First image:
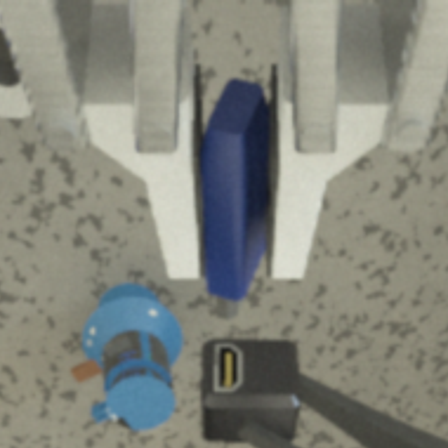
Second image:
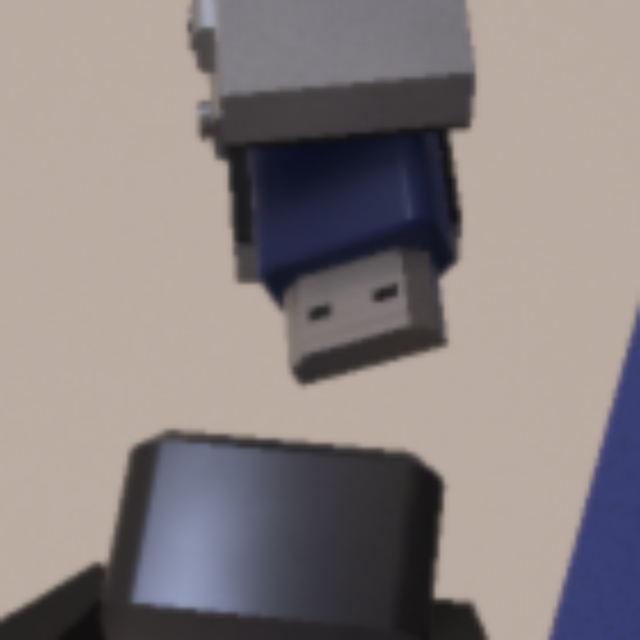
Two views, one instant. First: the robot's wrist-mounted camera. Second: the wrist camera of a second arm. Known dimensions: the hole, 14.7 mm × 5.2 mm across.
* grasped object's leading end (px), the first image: (235, 297)
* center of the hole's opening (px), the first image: (228, 367)
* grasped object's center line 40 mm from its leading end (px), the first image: (235, 146)
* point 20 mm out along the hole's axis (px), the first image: (229, 303)
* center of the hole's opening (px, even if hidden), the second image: (287, 536)
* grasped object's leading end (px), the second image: (364, 355)
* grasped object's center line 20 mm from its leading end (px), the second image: (346, 180)
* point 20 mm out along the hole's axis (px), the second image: (315, 341)
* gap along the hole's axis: 17.9 mm
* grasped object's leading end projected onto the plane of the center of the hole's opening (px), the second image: (341, 533)
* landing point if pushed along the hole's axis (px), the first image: (234, 354)
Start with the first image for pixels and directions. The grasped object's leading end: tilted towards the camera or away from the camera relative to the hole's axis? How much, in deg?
away, 11.0°
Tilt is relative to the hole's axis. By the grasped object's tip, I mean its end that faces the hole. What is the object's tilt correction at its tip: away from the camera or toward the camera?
The tip needs 11.0° toward the camera.
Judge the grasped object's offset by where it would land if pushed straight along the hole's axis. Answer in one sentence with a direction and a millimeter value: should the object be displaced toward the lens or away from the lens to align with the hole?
It should be displaced 4.7 mm toward the lens.
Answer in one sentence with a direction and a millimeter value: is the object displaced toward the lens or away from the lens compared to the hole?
It is displaced 4.7 mm away from the lens.
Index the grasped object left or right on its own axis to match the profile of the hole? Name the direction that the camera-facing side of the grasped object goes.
right
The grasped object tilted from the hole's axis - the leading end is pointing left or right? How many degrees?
right, 0.8°
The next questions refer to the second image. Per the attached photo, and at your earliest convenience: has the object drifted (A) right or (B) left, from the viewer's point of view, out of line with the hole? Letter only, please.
A
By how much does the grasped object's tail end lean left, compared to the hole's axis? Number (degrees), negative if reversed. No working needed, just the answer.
+10.9
